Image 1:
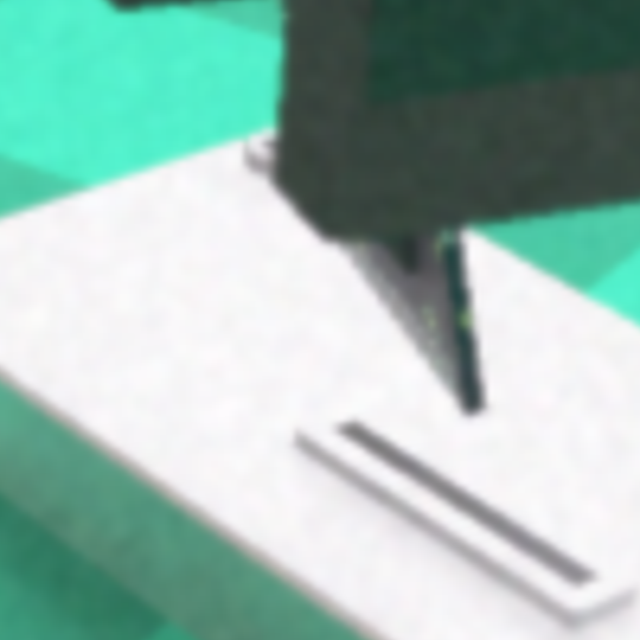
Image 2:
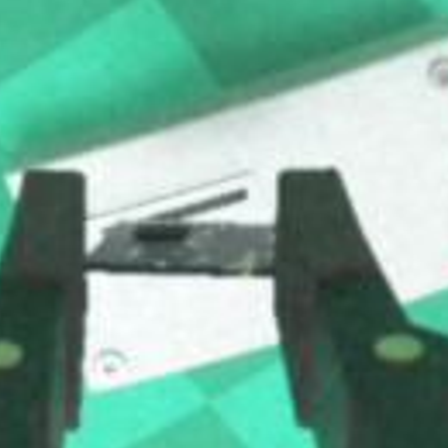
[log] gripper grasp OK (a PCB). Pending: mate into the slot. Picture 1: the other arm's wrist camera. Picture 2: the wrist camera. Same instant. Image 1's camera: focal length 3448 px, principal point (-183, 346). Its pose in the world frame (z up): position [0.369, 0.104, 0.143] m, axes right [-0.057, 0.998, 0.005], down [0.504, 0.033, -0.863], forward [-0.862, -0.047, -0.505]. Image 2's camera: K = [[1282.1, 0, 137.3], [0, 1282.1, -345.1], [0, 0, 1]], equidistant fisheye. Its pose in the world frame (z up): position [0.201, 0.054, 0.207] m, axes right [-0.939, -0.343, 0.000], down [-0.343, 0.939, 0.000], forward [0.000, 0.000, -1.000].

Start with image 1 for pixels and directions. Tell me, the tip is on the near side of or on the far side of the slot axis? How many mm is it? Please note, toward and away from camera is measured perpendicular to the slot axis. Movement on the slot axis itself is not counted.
0.3 mm to the far side
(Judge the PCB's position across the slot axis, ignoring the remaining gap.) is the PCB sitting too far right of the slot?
no
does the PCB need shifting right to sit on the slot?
yes
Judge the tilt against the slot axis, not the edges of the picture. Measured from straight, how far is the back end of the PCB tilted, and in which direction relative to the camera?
14°, toward the camera
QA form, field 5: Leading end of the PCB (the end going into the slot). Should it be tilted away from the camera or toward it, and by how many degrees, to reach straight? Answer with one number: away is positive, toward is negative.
-14°
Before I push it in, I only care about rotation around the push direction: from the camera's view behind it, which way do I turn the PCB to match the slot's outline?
Counterclockwise
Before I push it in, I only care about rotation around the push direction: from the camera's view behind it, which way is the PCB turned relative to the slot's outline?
Clockwise
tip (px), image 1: (399, 313)
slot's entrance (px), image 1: (461, 499)
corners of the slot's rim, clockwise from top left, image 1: (326, 427), (354, 416), (605, 577), (576, 589)
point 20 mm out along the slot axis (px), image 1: (490, 248)
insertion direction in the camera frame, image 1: [0.00, 0.86, 0.51]
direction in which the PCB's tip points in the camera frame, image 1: [0.23, 0.73, 0.65]
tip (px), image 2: (197, 225)
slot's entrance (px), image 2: (174, 214)
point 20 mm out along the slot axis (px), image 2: (178, 270)
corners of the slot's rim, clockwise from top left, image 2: (99, 228), (246, 186), (250, 200), (104, 242)
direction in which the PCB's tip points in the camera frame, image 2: [0.12, 0.28, 0.95]
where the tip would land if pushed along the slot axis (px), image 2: (193, 189)
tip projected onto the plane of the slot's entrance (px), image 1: (381, 488)
